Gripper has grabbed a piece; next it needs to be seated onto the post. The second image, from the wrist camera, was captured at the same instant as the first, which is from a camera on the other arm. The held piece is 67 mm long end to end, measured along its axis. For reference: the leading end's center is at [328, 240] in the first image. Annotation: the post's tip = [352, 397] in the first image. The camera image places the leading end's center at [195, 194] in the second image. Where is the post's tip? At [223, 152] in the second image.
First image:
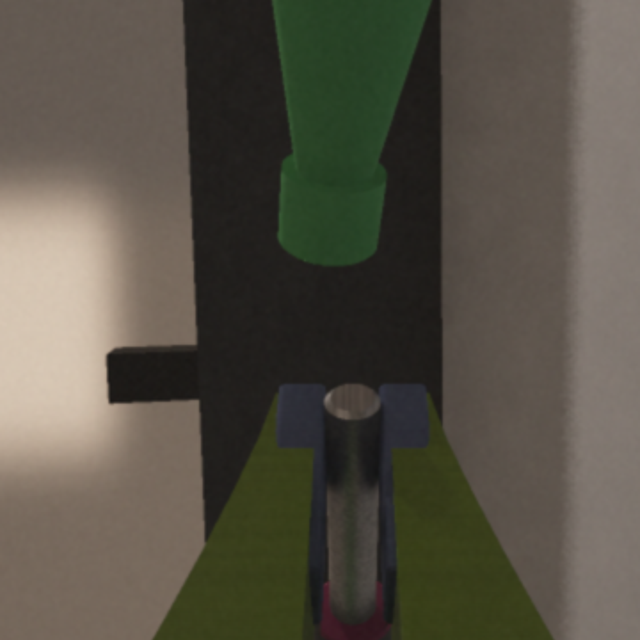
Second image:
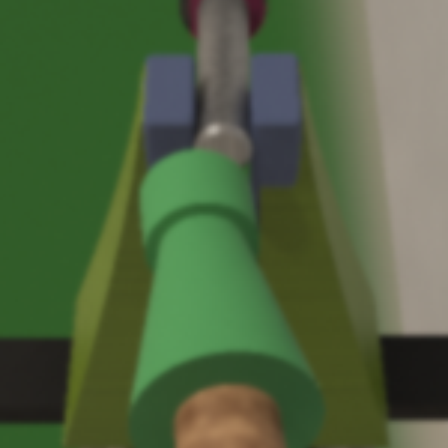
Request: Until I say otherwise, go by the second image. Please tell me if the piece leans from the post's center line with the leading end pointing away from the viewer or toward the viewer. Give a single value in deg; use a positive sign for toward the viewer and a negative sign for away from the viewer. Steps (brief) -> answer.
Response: If it were straight, the piece would be seen about 33° from end-on
It's seen about 37° from end-on
Its rear end leans 37 - 33 = 4° away from the viewer, so its leading end points toward the viewer
=> 4
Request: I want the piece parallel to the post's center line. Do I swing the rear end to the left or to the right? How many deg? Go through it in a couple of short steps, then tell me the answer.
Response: Leading end at [195, 194]
30 mm back along its center line: [215, 341]
If it were straight, that would be at [190, 328]
The difference has a component of 25.5 px to the right
At about 8.13 px/mm, that's 25.5 / 8.13 = 3.1 mm
Its rear end leans asin(3.1 / 30) = 6° that way, so its leading end points to the left
=> Left, 6°
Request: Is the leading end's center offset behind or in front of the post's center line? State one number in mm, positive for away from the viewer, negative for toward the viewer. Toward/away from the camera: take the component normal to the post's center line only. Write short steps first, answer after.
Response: The second image: leading end at [195, 194], post at [223, 152]
The first image: leading end at [328, 240], post at [352, 397]
Let g be the gap along the axis, d the offset away from the second image's camera, and s the offset to the right in the second image
s ≈ -4.1 mm
In the second image it looks 5.8 mm out along the axis: 0.51 g + 0.86 d + 0.02 s = 5.8
In the first image it looks 24.6 mm out along the axis: 0.79 g - 0.61 d - 0.02 s = 24.6
Solving: g = 24.9 mm, d = -7.9 mm
=> -7.9
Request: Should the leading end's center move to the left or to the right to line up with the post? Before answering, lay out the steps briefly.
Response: Leading end at [195, 194], post at [223, 152]
Gap along the axis ≈ 24.8 mm
Pushed straight on, it lands at [198, 108]
Its miss has a component of 25.7 px to the left
Scale that way ≈ 6.28 px/mm
Offset = 25.7 / 6.28 = 4.1 mm
=> Right
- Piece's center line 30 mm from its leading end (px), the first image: [346, 45]
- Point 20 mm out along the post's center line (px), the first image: [352, 292]
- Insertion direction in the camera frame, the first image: [0.00, 0.85, 0.52]
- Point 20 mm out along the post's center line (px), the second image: [222, 222]
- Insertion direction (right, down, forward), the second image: [-0.01, -0.65, 0.76]
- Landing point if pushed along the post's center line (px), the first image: [330, 368]
